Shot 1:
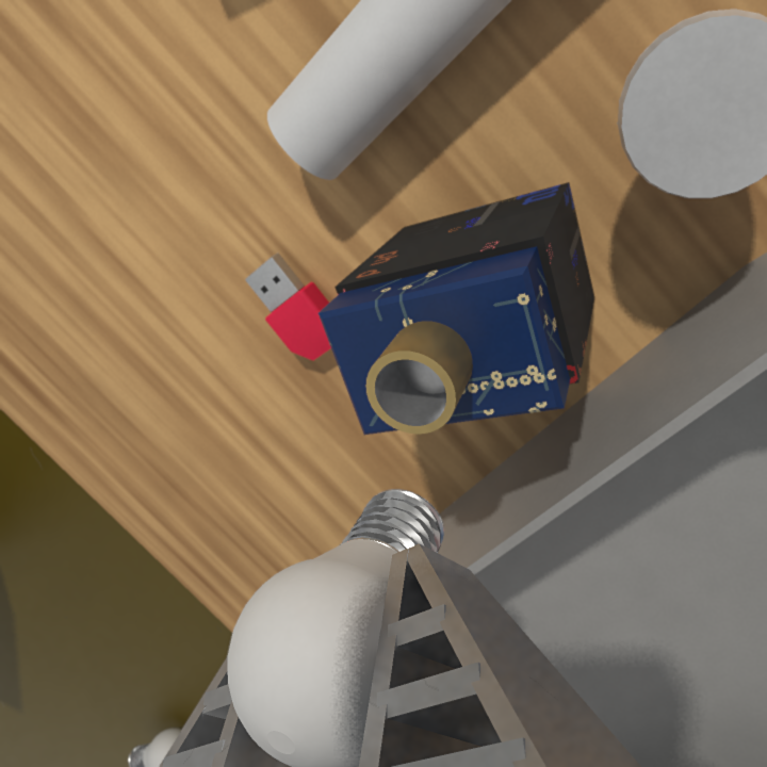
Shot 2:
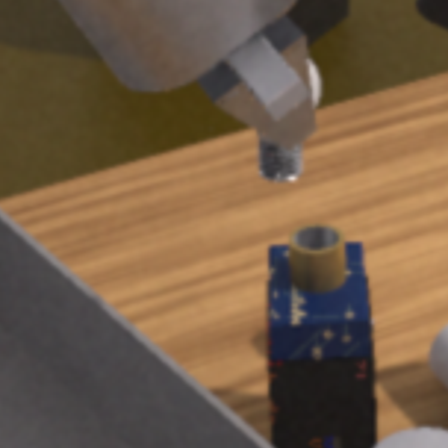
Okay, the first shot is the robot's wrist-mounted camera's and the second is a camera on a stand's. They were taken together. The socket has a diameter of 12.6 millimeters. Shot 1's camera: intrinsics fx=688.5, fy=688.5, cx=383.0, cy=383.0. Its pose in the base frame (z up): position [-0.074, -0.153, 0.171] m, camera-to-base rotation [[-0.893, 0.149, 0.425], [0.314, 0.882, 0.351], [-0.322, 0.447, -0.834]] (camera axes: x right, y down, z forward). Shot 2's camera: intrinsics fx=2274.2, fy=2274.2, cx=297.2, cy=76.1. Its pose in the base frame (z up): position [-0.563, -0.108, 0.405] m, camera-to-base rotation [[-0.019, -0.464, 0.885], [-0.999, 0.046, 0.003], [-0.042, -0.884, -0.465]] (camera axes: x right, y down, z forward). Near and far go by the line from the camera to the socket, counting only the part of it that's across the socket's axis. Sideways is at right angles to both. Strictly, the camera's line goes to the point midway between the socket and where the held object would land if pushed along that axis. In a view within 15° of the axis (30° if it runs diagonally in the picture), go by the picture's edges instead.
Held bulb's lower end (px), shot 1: (405,522)
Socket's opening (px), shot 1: (410,393)
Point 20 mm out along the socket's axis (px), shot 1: (369,457)
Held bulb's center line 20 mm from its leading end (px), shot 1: (348,623)
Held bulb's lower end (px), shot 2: (280,172)
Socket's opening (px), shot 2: (316,238)
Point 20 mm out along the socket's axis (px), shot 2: (313,175)
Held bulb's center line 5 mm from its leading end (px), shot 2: (280,156)
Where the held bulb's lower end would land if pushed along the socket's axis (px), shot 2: (284,247)
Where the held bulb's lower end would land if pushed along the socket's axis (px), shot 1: (446,436)
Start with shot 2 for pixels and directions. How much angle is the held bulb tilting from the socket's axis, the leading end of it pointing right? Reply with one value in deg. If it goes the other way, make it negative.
-2.0
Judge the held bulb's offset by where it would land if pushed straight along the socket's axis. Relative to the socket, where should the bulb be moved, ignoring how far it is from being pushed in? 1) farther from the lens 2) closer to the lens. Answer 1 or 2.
1
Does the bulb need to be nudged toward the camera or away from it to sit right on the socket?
Away from it
